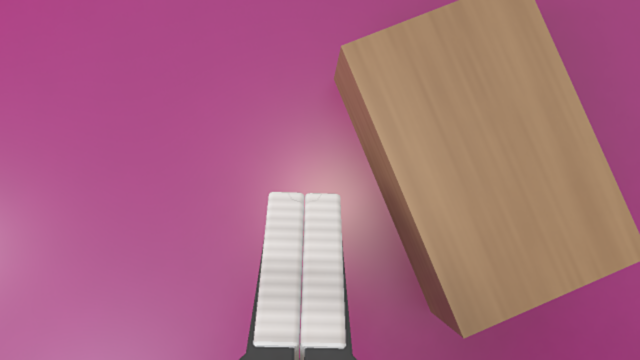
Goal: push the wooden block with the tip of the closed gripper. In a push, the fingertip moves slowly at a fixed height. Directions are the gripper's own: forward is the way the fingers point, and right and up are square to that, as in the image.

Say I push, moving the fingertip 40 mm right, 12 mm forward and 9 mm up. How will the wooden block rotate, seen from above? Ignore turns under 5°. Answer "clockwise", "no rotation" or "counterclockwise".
no rotation

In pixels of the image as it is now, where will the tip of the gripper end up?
[442, 169]

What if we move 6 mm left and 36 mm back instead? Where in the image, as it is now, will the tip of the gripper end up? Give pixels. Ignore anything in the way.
[271, 344]

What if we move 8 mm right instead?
[333, 216]
